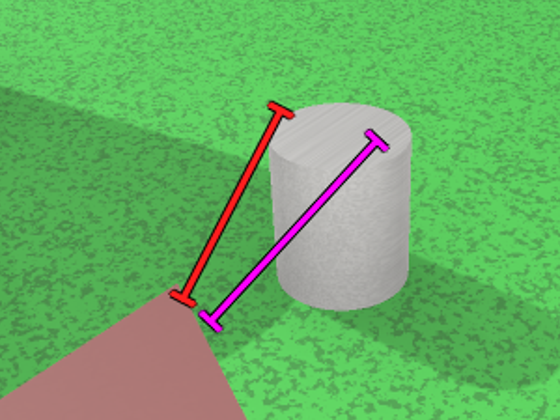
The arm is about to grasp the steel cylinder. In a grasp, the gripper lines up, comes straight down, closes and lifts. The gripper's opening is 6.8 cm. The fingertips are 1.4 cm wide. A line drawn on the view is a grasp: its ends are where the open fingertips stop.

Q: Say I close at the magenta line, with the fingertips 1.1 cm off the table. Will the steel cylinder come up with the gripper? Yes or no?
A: Yes
